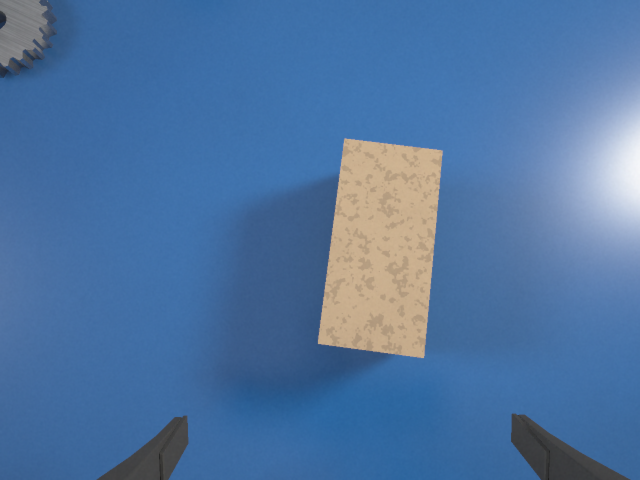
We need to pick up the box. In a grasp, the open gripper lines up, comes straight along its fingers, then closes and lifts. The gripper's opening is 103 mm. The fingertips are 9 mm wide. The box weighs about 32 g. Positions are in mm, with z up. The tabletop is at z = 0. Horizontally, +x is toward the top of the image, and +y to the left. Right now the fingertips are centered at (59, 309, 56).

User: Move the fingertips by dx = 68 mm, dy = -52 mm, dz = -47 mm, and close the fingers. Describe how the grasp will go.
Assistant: A finger hits the box on the way in.
